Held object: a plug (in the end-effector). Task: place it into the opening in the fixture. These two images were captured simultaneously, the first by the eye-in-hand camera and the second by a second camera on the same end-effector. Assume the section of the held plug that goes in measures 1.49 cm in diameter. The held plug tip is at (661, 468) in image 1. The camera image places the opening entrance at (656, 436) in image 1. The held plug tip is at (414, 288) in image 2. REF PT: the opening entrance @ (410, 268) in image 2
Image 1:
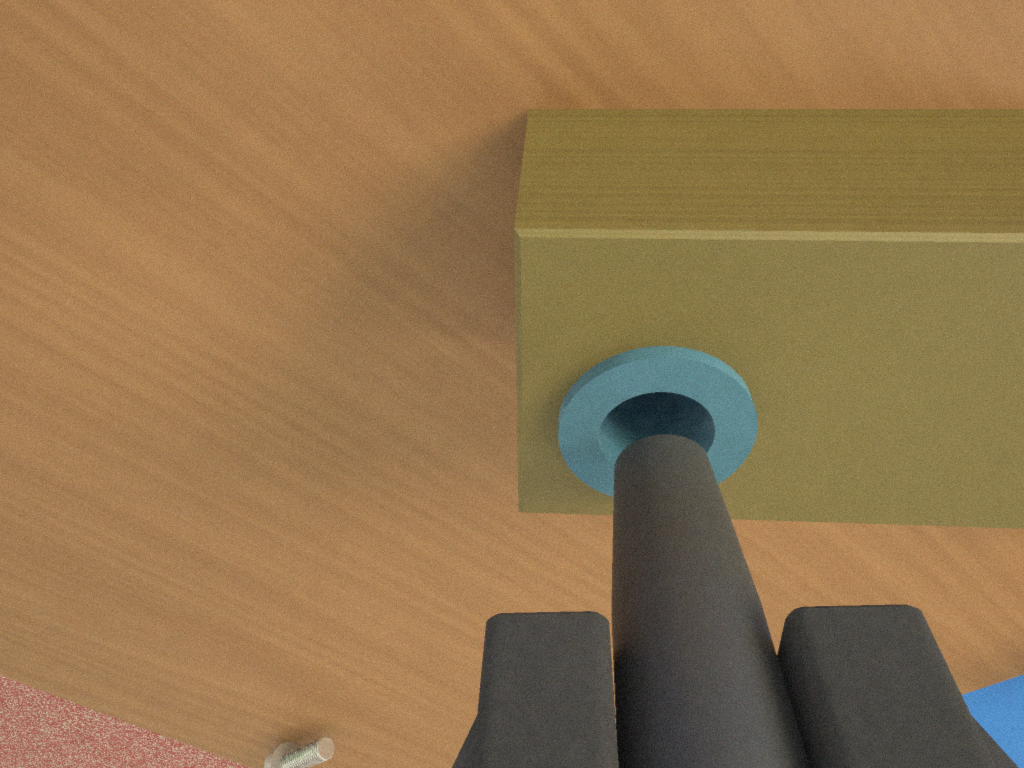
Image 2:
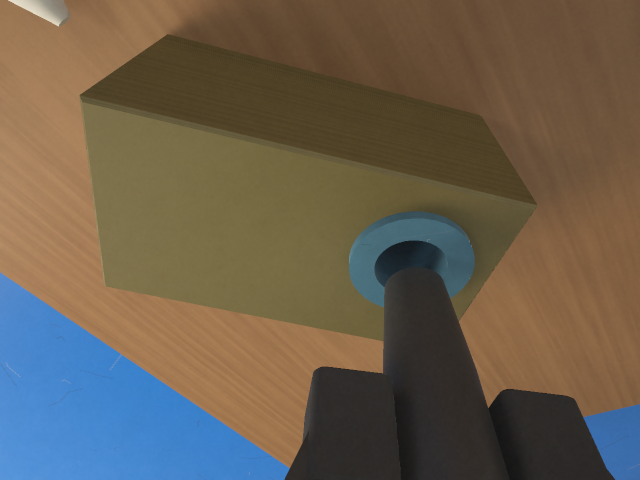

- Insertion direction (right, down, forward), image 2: [0.06, -0.62, 0.78]
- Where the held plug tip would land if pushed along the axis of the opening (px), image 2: (410, 268)
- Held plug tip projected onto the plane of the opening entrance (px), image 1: (656, 436)
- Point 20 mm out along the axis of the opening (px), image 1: (676, 562)
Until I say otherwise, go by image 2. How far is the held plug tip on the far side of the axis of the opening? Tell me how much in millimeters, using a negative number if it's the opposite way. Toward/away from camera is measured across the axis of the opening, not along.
0.0
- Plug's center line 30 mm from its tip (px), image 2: (439, 439)
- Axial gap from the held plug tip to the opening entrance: 6.0 mm
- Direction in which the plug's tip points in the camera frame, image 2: [0.06, -0.62, 0.78]
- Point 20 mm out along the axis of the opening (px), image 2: (423, 347)
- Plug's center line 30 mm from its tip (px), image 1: (700, 709)
